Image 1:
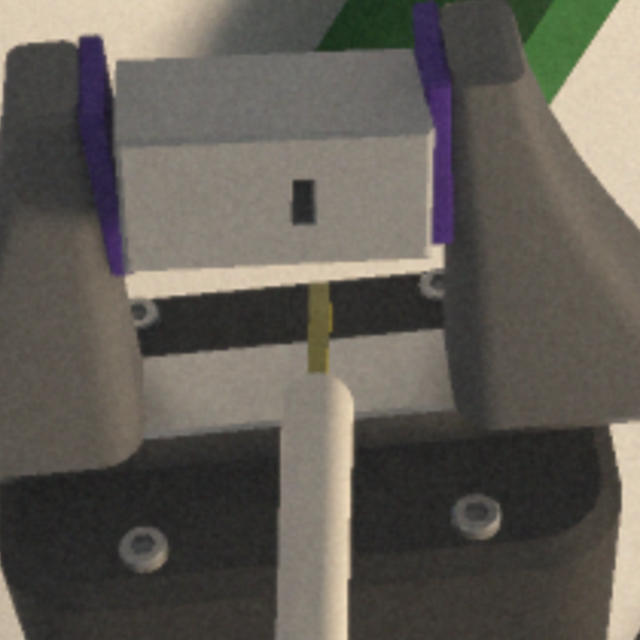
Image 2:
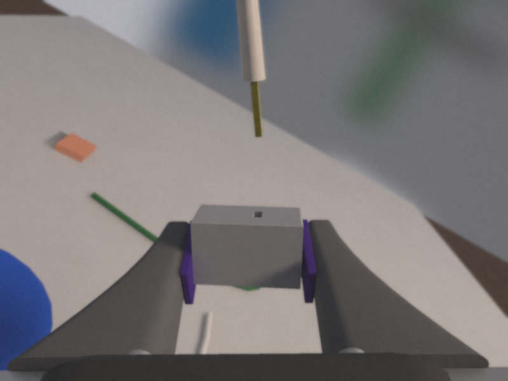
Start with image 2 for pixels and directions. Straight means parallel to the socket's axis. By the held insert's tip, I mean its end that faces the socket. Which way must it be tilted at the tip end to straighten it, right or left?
left

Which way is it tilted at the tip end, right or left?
right

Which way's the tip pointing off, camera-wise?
Away from the camera.

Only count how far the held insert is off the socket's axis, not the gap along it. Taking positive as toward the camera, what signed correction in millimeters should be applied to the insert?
+1.6 mm

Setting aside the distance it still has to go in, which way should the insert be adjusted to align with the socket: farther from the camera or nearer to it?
Nearer

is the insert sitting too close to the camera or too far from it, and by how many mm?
too far from the camera, 1.6 mm
